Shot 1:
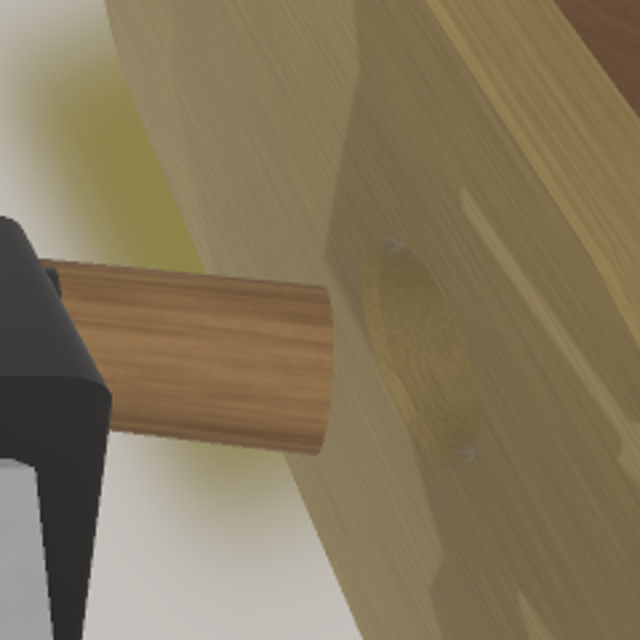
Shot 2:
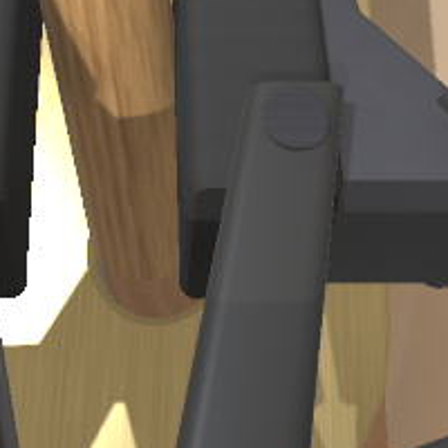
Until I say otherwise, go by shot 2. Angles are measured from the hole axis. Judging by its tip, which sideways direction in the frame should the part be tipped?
Right

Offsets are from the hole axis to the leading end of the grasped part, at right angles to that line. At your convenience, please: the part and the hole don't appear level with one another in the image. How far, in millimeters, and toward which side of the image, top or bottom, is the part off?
Toward the top, 0.6 mm

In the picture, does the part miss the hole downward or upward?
It misses upward in the picture.

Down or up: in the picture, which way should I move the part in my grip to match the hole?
down

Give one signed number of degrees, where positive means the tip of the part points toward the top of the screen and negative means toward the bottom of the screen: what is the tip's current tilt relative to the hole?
-22
